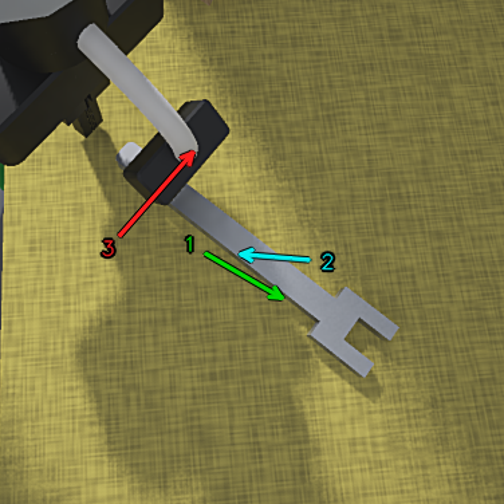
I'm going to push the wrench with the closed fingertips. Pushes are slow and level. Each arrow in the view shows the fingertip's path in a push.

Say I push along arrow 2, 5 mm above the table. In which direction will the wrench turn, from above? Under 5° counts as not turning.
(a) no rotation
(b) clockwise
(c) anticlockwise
a

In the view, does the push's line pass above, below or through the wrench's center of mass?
Through it

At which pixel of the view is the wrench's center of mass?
(256, 256)

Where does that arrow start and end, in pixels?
From (308, 259) to (241, 254)
